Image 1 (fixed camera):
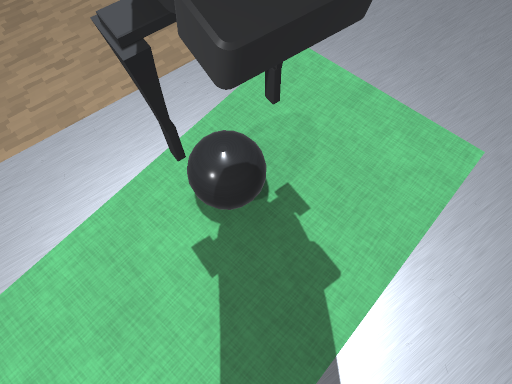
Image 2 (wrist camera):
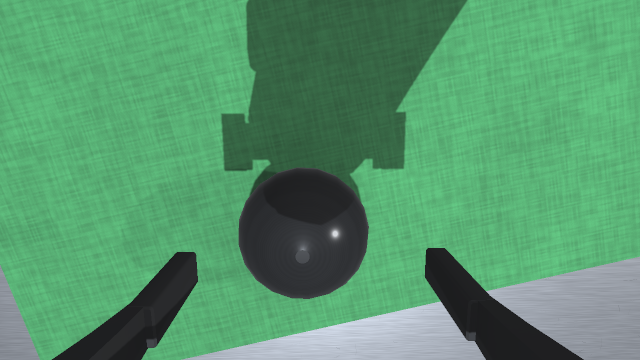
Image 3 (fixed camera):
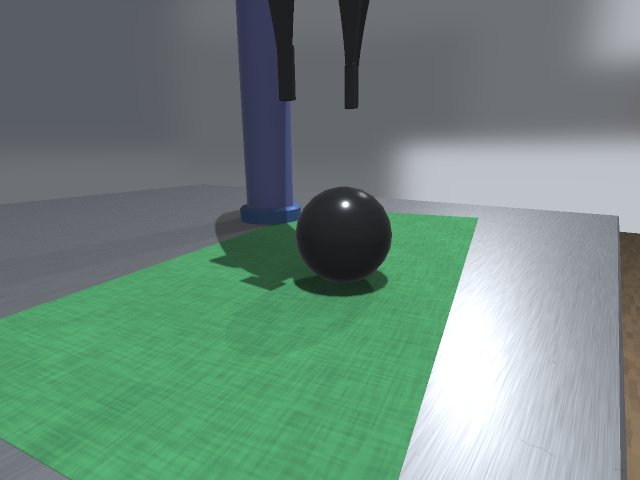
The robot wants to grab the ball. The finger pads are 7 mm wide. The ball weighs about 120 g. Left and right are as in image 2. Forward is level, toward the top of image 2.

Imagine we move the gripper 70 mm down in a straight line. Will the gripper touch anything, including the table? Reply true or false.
false
